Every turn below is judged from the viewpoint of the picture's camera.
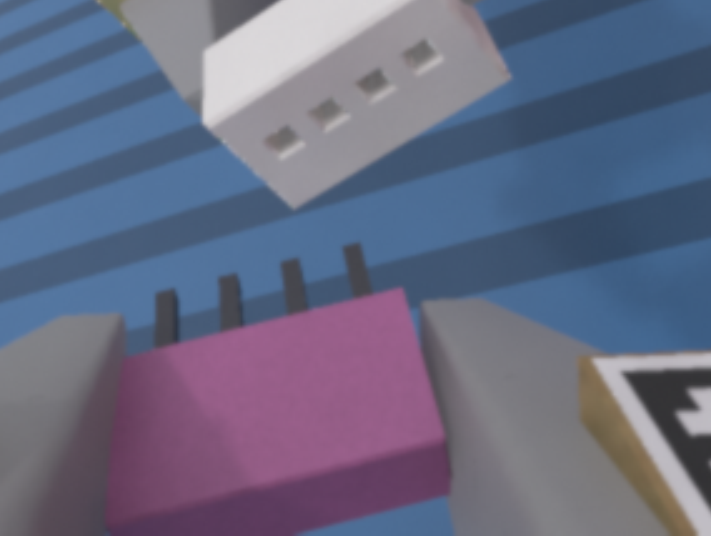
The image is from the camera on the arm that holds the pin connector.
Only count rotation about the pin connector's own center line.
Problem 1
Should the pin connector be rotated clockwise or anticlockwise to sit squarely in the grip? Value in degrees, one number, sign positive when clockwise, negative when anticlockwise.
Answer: 10
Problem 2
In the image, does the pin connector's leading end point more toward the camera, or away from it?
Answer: Away
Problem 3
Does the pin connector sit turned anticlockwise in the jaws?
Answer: Yes
